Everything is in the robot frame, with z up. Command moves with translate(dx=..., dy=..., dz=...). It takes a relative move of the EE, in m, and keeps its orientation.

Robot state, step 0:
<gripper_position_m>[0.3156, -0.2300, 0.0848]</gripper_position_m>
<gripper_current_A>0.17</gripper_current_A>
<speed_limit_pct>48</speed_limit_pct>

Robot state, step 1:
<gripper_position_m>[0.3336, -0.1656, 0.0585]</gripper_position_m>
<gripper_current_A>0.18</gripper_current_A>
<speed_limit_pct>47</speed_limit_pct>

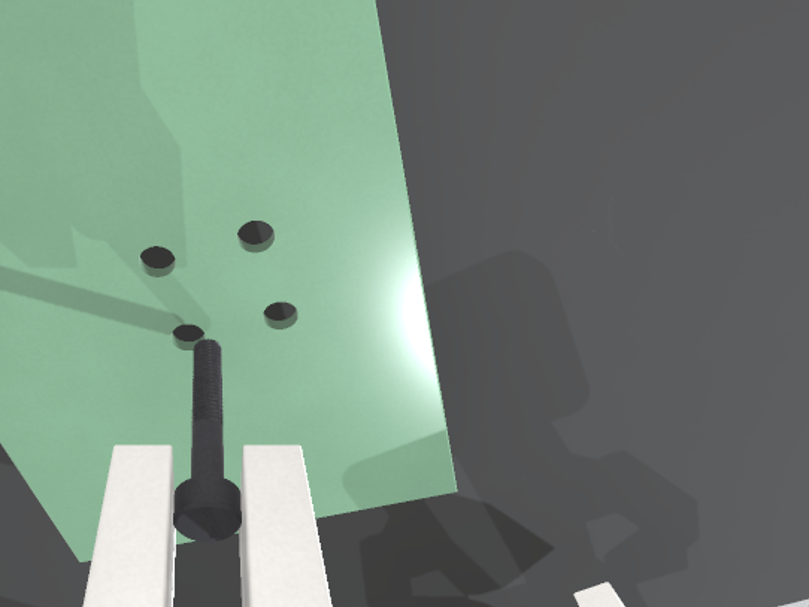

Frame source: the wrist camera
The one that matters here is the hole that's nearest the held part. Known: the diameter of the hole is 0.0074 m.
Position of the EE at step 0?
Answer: [0.3156, -0.2300, 0.0848]

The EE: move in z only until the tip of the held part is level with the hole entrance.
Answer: translate(dx=0.0000, dy=0.0000, dz=-0.0043)
